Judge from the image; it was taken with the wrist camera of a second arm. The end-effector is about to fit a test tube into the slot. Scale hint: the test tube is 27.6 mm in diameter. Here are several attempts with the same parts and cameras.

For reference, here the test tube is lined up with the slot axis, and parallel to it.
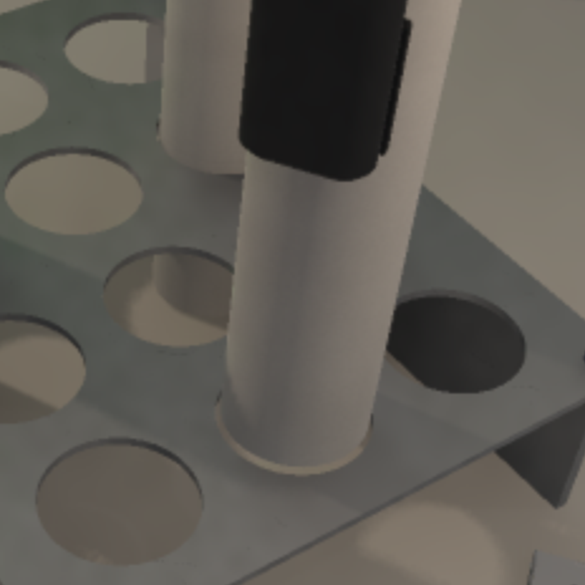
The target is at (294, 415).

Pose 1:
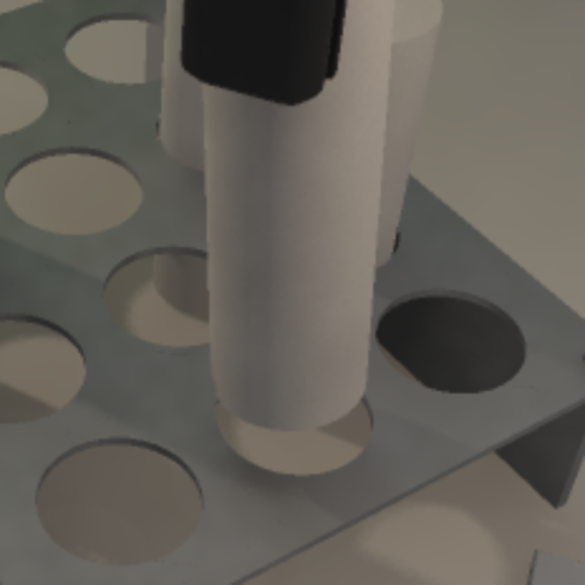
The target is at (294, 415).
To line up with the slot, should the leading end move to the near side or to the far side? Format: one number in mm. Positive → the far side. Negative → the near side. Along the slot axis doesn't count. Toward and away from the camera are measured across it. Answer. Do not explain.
+3

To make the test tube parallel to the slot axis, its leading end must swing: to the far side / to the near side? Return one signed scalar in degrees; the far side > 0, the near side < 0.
+2

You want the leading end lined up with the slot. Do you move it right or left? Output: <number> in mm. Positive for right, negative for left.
+2
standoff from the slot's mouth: 11 mm

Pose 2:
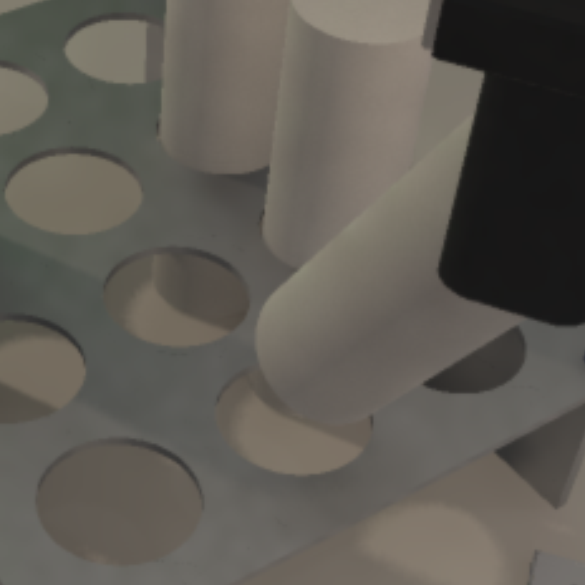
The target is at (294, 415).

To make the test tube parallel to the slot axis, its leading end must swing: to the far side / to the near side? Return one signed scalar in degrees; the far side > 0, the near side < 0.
-23

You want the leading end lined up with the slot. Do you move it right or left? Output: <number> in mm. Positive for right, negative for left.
-4
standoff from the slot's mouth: 17 mm

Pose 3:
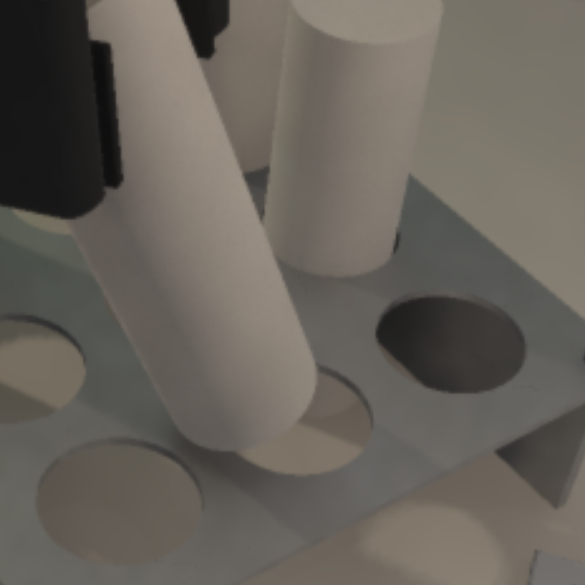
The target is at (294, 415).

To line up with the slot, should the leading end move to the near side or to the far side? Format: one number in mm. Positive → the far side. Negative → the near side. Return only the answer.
+3

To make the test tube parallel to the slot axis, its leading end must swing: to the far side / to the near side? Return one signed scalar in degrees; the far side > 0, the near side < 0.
-10

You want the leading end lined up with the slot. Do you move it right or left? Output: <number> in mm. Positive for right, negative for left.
+10
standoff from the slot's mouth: 7 mm

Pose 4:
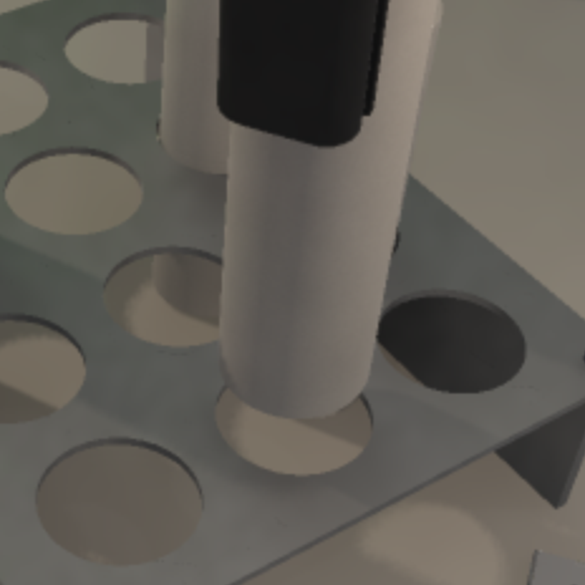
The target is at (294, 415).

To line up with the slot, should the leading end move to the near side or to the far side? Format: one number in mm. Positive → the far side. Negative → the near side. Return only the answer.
-3

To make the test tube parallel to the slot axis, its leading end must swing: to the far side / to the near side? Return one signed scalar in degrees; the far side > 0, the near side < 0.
-5

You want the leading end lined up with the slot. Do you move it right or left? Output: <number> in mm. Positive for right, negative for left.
+2
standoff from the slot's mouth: 10 mm

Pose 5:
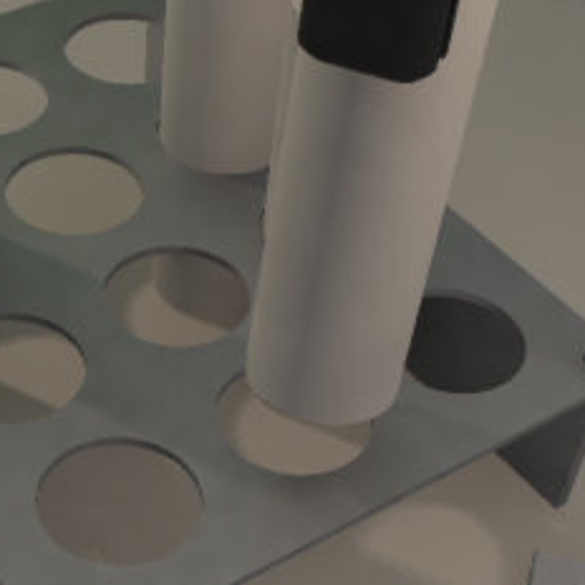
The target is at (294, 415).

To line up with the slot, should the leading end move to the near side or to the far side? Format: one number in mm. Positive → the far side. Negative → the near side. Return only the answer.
+1

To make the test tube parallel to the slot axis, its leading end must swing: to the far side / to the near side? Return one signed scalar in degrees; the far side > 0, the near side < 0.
+9

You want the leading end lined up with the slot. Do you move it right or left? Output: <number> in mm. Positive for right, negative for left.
-4
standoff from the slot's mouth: 11 mm

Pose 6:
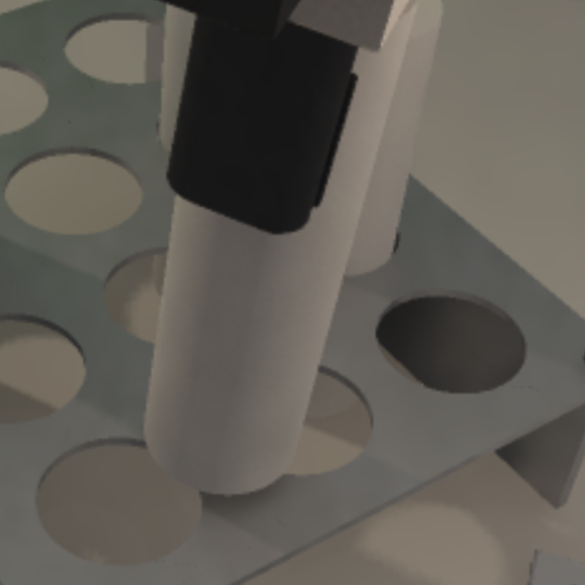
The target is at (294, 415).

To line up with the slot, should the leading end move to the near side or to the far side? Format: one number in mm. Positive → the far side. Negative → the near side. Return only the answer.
+10

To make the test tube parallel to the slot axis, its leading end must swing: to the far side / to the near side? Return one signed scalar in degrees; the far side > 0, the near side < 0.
-3

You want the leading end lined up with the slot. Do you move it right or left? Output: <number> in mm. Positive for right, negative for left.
+13
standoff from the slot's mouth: 2 mm

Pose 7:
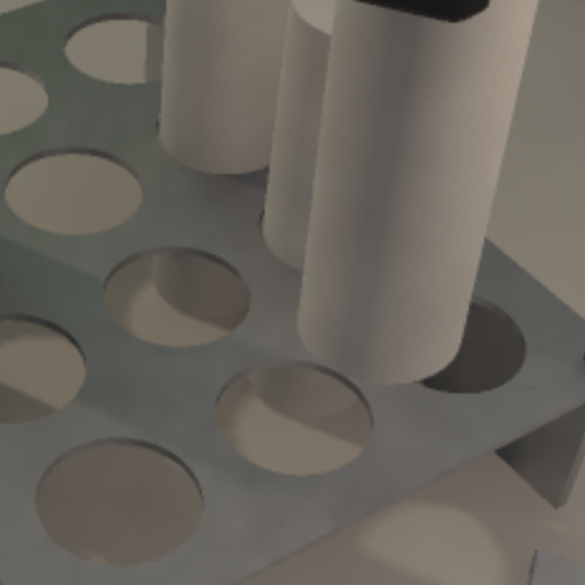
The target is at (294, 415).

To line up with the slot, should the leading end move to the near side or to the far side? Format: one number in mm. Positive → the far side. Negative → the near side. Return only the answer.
+3

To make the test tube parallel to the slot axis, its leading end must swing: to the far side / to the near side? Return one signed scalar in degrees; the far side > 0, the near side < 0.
+2

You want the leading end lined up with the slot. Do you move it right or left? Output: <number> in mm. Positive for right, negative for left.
-12
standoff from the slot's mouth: 26 mm
